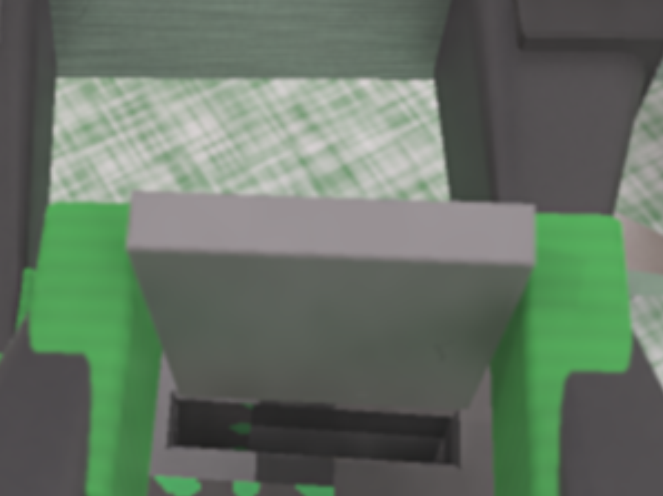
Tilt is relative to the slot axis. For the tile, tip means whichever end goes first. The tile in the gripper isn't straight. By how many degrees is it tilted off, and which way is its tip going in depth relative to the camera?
14°, tip away from the camera
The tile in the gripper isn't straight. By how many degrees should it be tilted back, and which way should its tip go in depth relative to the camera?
14°, tip toward the camera
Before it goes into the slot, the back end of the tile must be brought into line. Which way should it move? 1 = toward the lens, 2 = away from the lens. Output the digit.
2
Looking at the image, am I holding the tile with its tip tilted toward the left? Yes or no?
No
